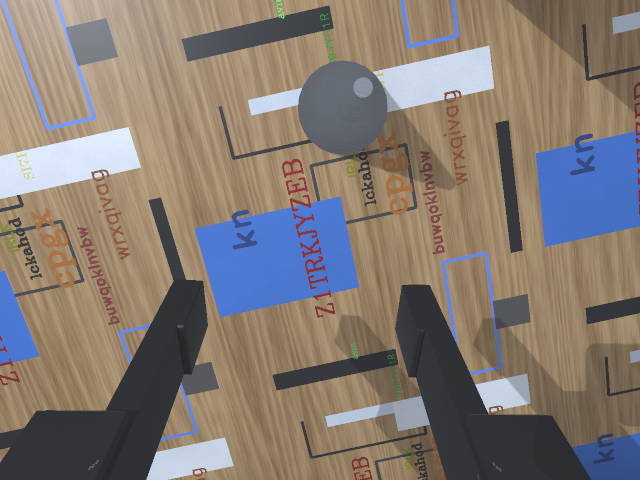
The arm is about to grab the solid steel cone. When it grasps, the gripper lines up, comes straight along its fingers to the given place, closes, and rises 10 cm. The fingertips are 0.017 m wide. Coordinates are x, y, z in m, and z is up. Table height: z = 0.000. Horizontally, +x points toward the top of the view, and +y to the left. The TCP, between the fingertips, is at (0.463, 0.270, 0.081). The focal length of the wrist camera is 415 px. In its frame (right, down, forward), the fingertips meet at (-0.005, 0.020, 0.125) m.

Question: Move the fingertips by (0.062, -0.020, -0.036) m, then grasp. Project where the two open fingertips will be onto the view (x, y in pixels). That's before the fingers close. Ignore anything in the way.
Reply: (277, 99) and (439, 105)

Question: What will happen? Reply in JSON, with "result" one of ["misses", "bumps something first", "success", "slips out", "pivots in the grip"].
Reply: {"result": "success"}

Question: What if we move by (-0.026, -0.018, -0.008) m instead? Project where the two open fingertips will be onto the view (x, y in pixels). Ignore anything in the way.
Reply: (269, 368) and (441, 370)

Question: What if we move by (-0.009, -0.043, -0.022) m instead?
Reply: (341, 302) and (500, 305)

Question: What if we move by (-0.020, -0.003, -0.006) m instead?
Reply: (222, 356) and (399, 358)

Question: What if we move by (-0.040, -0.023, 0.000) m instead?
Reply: (284, 419) and (462, 421)

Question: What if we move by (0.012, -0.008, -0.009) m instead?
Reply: (234, 256) and (417, 260)

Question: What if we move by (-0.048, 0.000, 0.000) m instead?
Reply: (214, 441) and (392, 442)

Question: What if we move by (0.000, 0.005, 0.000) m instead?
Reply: (188, 303) and (381, 307)

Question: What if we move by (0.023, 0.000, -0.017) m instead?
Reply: (214, 217) and (389, 221)
